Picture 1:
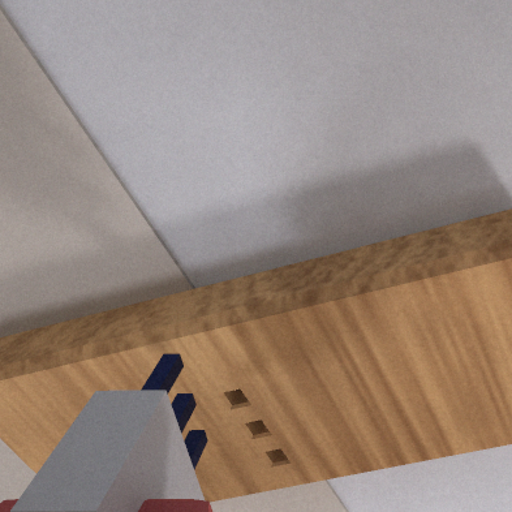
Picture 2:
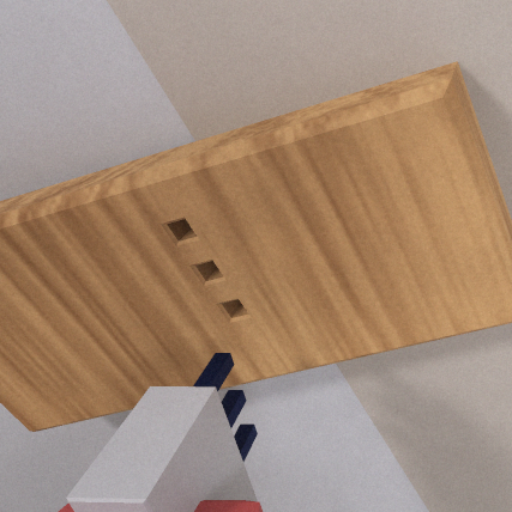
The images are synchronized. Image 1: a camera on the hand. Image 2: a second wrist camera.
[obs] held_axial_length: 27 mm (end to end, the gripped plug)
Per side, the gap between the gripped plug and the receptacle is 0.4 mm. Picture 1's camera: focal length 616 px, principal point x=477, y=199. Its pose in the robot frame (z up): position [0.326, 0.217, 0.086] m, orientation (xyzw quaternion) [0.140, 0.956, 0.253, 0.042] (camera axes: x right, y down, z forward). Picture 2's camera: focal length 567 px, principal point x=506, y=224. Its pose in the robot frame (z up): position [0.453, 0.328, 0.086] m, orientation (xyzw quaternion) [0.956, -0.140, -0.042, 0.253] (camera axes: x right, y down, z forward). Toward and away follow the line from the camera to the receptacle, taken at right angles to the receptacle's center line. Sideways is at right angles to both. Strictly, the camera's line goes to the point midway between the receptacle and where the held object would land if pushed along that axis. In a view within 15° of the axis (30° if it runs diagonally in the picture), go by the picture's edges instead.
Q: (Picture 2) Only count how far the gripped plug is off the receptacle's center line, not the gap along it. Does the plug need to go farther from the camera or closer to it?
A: Closer to the camera, by 11 mm.
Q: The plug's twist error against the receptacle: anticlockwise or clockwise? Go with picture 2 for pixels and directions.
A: The twist error is clockwise.
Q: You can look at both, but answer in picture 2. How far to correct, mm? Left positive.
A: 14 mm
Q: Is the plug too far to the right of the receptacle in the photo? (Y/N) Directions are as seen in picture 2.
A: Y
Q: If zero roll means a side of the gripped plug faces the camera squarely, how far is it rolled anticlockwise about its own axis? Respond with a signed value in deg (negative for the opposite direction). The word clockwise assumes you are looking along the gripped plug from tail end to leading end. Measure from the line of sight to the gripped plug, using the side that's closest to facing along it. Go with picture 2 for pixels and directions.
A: 33
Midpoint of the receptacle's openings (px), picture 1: x=256, y=429
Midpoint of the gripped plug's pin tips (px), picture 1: x=186, y=399
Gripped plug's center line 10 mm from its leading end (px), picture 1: x=156, y=455
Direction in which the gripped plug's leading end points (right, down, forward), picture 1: [0.00, -0.49, 0.87]
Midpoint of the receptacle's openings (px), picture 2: x=208, y=272
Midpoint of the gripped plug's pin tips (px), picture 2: x=237, y=395
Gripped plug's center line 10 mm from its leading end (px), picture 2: x=208, y=447
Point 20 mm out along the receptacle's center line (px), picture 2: x=136, y=360
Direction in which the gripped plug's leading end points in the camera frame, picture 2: [0.02, -0.50, 0.86]
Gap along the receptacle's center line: 9 mm
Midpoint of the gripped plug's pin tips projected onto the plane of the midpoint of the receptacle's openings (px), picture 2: x=259, y=356
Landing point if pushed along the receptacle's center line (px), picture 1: x=210, y=355
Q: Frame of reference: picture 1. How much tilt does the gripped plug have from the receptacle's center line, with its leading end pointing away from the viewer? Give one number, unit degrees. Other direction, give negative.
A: 1
